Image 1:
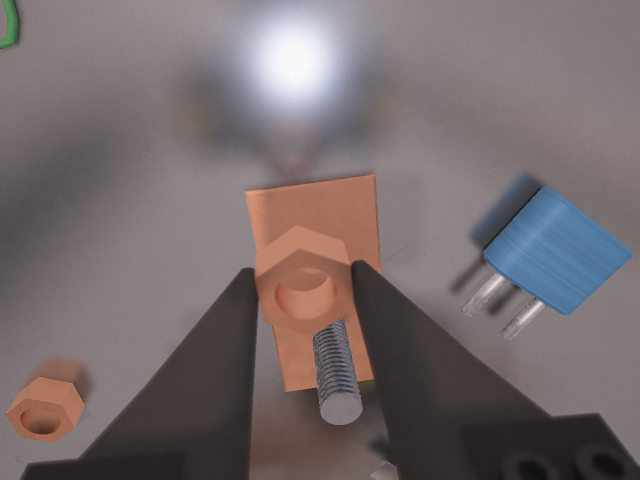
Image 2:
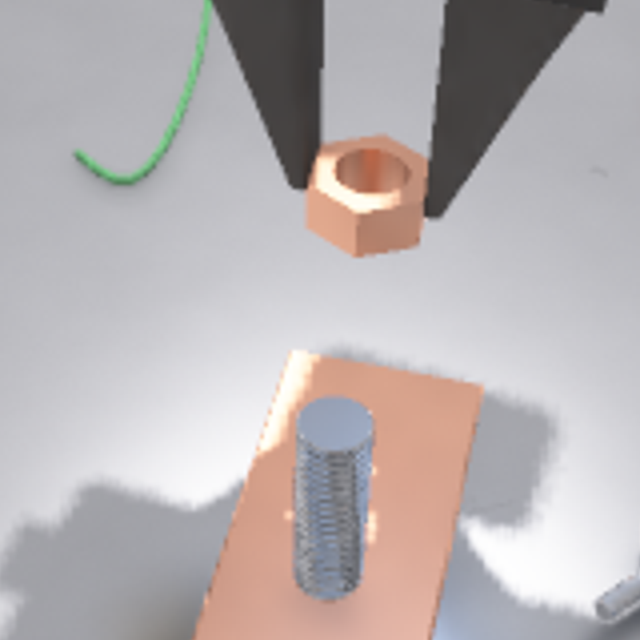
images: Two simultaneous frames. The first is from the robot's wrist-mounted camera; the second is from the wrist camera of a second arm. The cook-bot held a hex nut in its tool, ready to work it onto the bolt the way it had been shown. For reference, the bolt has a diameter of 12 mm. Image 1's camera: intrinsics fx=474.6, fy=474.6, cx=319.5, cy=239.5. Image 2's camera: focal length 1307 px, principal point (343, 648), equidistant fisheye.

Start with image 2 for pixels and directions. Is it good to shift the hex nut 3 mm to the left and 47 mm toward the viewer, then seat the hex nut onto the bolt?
Yes. It's already straight, so go ahead.
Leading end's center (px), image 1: (302, 268)
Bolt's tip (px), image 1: (341, 410)
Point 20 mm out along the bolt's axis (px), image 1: (352, 476)
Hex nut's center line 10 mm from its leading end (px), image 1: (306, 293)
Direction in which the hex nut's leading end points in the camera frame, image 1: [-0.10, -0.48, 0.87]
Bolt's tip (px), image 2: (335, 422)
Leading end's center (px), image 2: (368, 218)
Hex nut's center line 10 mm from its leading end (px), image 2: (371, 172)
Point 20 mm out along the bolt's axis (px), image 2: (340, 322)
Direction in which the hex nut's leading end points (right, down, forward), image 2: [-0.04, 0.52, 0.85]
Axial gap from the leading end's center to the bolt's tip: 1 mm
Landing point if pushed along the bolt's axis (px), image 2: (367, 223)
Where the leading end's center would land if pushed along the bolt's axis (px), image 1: (302, 265)

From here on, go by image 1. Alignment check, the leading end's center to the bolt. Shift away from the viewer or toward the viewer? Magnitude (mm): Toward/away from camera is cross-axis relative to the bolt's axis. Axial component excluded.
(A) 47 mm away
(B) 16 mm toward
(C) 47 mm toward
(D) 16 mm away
A

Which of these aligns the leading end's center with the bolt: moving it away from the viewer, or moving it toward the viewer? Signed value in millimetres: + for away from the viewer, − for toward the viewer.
47
